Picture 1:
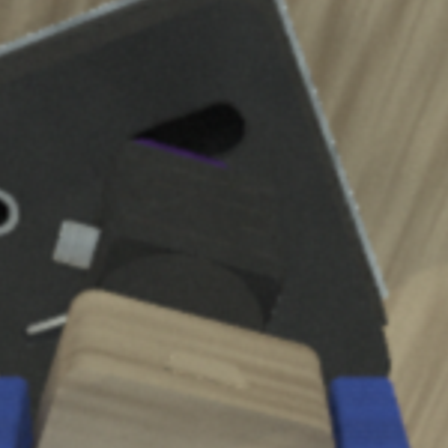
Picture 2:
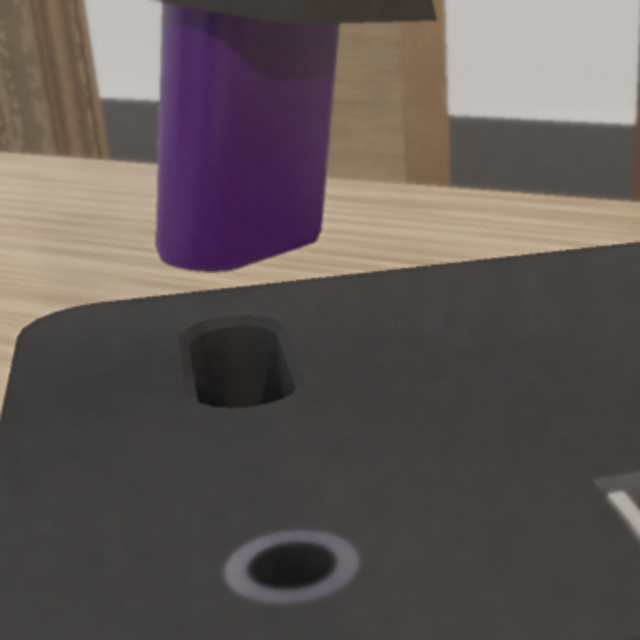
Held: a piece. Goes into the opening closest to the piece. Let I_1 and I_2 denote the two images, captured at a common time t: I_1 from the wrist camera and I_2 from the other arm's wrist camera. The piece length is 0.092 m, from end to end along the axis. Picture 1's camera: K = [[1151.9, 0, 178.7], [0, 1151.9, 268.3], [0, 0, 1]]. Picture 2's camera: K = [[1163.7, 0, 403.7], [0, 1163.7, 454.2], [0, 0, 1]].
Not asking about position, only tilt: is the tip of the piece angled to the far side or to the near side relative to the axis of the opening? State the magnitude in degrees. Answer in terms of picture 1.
Near side, 7.5°

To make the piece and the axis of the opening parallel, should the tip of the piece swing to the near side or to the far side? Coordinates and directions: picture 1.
Far side

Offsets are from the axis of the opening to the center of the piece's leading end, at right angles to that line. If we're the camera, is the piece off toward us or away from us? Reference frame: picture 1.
away from us

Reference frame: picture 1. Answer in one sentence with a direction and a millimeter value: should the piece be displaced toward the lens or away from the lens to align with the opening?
It should be displaced 2.4 mm toward the lens.

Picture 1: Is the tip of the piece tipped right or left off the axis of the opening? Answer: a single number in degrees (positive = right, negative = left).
-5.7

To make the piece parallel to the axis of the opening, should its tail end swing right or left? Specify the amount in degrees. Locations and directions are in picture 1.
Left, 5.7°

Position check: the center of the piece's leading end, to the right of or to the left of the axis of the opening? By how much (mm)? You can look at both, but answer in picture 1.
Left, 0.5 mm

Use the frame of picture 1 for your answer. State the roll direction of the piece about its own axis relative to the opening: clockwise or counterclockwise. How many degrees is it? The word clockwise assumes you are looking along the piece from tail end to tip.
Clockwise, 39.3°

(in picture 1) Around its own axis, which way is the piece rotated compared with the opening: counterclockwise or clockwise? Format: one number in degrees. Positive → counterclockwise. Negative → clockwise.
-39.3

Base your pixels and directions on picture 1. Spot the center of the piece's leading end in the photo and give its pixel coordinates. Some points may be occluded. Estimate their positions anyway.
(176, 169)

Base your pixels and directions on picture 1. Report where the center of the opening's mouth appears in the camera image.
(186, 141)

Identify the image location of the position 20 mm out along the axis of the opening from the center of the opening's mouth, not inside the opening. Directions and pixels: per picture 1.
(179, 168)

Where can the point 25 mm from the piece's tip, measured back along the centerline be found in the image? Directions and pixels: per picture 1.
(176, 228)

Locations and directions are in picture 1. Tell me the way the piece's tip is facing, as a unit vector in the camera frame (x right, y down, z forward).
[0.00, -0.49, 0.87]

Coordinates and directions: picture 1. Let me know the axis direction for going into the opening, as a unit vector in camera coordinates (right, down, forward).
[0.07, -0.36, 0.93]

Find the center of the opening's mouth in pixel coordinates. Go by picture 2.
(238, 357)

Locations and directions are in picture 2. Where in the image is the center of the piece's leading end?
(243, 247)

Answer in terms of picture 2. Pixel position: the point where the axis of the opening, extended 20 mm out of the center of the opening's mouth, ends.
(216, 172)

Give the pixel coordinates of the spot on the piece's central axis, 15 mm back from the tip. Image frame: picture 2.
(252, 96)

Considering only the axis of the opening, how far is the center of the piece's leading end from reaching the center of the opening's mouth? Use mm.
12.6 mm

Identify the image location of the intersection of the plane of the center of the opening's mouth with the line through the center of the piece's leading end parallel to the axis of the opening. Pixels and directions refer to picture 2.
(255, 361)

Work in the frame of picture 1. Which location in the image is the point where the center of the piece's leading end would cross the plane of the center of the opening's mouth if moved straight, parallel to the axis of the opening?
(181, 152)
